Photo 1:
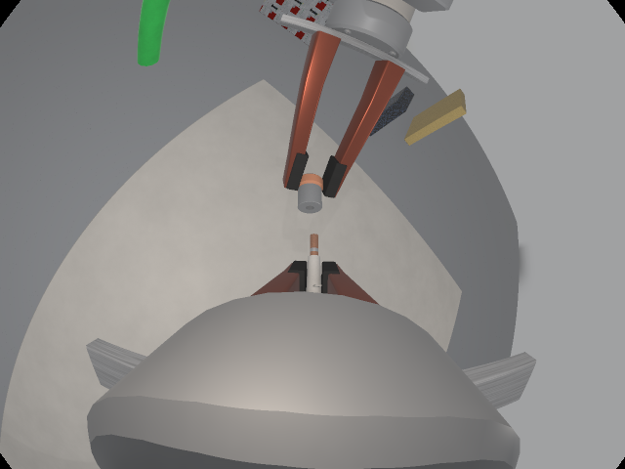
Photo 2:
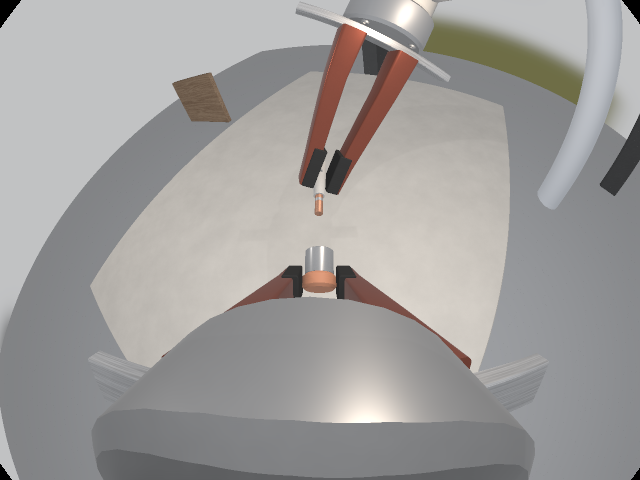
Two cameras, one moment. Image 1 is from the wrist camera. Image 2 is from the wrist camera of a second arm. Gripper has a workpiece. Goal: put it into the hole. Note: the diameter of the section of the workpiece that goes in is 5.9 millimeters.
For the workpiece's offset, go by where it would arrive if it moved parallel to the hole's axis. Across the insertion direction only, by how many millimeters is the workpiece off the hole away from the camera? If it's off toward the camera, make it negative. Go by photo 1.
-6 mm
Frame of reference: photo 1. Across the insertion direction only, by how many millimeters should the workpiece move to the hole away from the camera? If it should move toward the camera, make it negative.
+6 mm
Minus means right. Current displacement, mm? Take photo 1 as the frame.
-3 mm
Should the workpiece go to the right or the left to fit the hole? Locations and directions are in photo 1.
It should go to the left.
